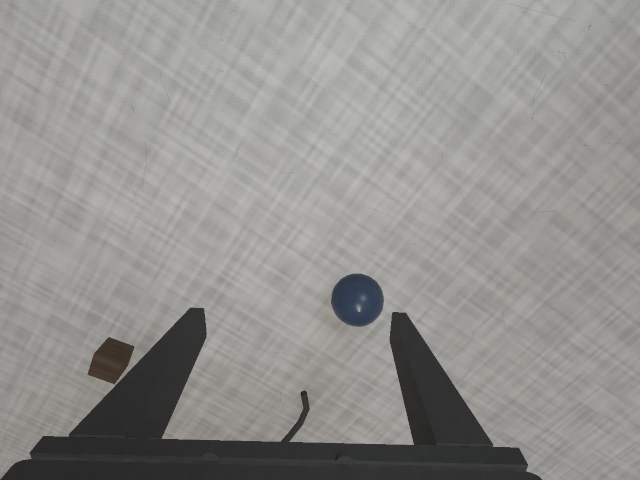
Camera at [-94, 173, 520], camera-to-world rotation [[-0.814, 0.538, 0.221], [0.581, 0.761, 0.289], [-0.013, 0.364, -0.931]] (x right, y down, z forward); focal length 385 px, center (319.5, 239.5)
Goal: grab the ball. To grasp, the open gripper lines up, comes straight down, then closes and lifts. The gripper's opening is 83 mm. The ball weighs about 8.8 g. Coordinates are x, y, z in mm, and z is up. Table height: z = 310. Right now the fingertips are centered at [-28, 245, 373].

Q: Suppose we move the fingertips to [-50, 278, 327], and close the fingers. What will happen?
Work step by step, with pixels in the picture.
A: Open fingertips: [296, 296] and [441, 299]
Their height above the table: 17 mm
Way in: clear.
The fingers overlap it by 13 mm from their tips.
Width at the pads: 29 mm
Once gripped, the pads press on it about 10° from head-on.
Weight: about 8.8 g
Center of mass: [357, 299], 3 mm horizontally from the middle of where it's gripped
The pads can hold that.
Answer: It's held firmly, and lifts cleanly.

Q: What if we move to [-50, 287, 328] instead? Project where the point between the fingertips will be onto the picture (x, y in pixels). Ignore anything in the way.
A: [376, 309]

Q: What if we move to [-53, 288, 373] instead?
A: [396, 360]

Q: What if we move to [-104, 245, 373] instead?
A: [449, 231]

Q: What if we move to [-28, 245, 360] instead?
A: [299, 308]

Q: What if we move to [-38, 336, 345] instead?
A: [409, 396]

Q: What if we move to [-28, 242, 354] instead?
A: [296, 296]

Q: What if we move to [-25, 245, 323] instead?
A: [300, 275]

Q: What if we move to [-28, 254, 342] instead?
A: [311, 301]
